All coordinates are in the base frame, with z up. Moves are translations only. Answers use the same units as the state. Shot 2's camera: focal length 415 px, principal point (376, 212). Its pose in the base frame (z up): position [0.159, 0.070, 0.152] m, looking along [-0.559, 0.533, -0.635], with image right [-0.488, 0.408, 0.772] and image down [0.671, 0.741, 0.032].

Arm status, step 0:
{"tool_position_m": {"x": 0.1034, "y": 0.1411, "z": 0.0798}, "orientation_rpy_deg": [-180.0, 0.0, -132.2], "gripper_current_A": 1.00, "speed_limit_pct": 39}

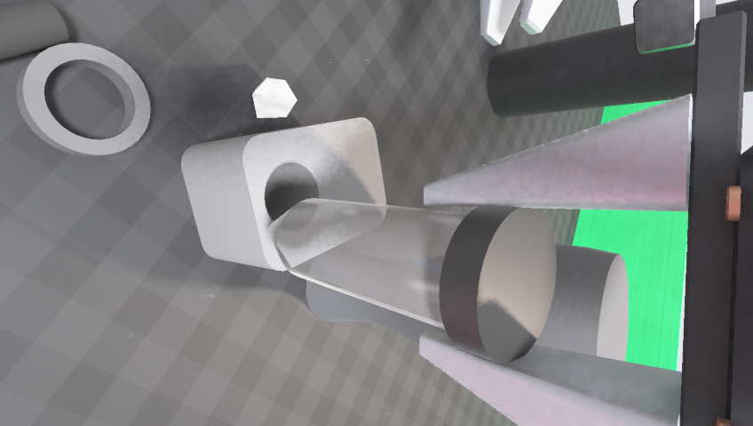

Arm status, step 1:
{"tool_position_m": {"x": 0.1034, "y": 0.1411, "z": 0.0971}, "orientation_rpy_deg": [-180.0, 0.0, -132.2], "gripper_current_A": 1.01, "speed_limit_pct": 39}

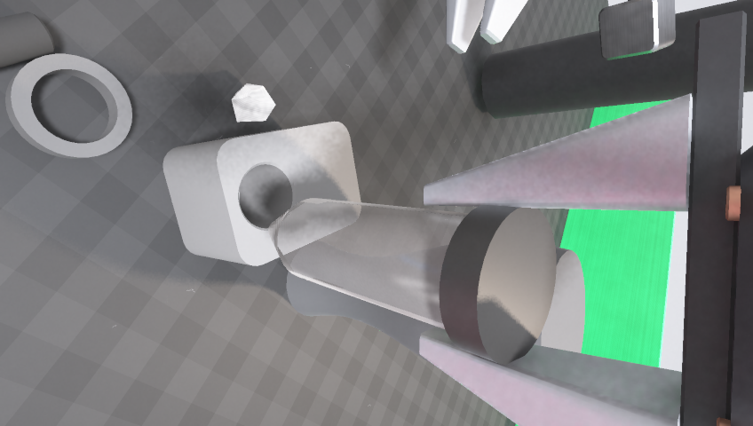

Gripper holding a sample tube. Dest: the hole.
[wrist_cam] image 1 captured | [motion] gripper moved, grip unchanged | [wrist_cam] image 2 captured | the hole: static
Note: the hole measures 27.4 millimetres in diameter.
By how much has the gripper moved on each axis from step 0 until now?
{"x": 0.0000, "y": 0.0000, "z": 0.0173}

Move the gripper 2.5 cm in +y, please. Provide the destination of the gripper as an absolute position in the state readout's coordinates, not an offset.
{"x": 0.1034, "y": 0.1661, "z": 0.0971}

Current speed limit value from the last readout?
39%
